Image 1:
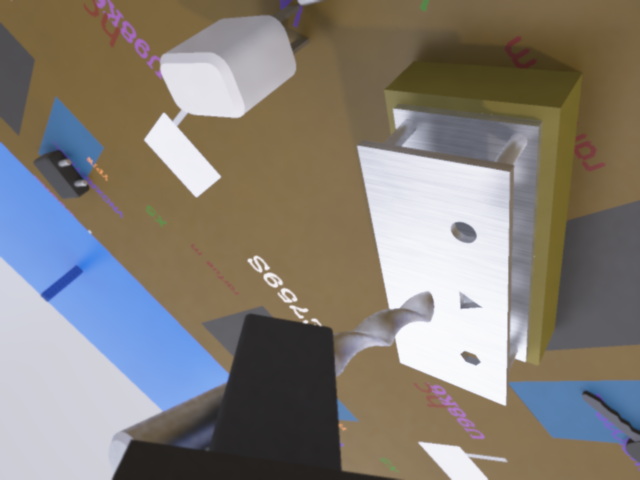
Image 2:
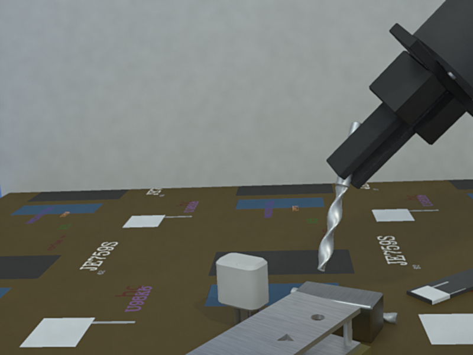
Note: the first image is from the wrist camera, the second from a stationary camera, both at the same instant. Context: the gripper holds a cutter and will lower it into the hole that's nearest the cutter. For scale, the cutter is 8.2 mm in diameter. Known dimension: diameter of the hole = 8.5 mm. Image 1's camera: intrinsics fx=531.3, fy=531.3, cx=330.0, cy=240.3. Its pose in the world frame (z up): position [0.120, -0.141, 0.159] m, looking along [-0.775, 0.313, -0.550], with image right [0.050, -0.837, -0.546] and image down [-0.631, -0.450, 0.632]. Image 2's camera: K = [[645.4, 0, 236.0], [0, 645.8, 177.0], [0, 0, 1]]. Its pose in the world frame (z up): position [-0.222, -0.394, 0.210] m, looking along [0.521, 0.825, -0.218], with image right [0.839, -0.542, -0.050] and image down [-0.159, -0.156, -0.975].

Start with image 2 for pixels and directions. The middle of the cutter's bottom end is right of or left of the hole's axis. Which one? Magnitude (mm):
Right, 2.4 mm
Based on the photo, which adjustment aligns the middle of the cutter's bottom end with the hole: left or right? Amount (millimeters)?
Left, 2.4 mm
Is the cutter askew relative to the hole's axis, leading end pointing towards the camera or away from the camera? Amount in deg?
Towards, 29°
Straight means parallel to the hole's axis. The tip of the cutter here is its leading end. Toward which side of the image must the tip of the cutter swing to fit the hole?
Right
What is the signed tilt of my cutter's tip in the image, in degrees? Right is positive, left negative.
-15°
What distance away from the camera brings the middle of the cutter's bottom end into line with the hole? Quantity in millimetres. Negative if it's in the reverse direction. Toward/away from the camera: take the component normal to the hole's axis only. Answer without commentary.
1.8
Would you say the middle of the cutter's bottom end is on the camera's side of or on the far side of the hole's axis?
Camera's side
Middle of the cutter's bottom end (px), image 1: (428, 305)
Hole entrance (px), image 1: (463, 232)
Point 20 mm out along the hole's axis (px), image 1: (434, 277)
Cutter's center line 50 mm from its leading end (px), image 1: (312, 365)
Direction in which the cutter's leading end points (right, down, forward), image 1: [0.59, -0.14, 0.79]
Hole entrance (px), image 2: (317, 317)
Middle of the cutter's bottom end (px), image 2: (320, 269)
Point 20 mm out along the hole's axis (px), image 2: (317, 284)
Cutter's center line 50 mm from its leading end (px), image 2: (341, 187)
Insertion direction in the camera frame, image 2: [0.05, 0.97, 0.22]
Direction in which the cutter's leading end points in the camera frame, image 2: [-0.28, 0.93, -0.23]
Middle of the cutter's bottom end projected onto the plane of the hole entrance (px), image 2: (322, 318)
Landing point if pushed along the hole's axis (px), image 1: (472, 235)
